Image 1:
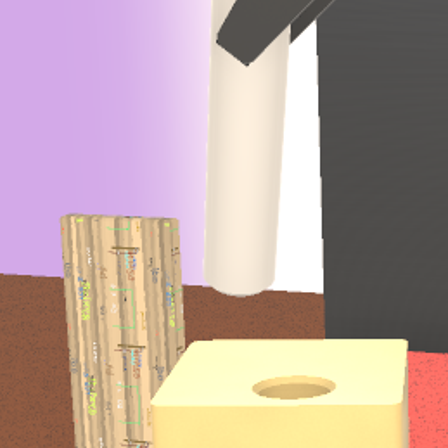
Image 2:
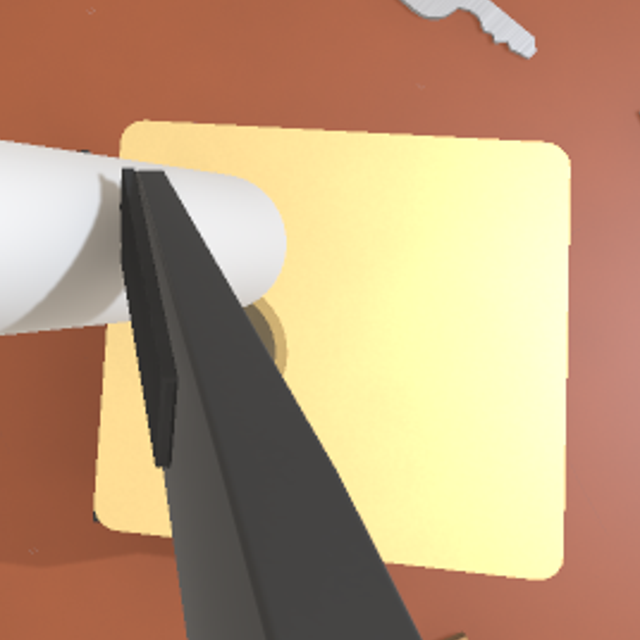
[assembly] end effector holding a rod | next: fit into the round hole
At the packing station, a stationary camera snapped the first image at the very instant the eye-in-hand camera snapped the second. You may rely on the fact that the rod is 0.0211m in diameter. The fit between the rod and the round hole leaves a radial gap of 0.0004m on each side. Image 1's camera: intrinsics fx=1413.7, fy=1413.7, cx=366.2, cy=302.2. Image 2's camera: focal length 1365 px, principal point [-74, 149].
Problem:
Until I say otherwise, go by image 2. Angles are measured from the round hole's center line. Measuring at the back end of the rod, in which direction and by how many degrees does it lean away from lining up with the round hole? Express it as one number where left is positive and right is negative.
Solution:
+19.9°
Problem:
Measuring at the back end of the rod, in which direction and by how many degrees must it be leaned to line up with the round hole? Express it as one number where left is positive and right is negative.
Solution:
-19.9°
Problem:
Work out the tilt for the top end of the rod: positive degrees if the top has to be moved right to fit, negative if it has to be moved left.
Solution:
+19.9°
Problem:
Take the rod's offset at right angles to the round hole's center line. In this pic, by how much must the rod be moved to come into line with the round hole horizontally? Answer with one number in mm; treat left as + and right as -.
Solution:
+1.9 mm
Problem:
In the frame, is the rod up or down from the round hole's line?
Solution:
It's up from the line in the frame.
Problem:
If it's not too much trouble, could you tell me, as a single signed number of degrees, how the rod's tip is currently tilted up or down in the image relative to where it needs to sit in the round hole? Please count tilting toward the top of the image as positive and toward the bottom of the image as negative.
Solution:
+5.3°
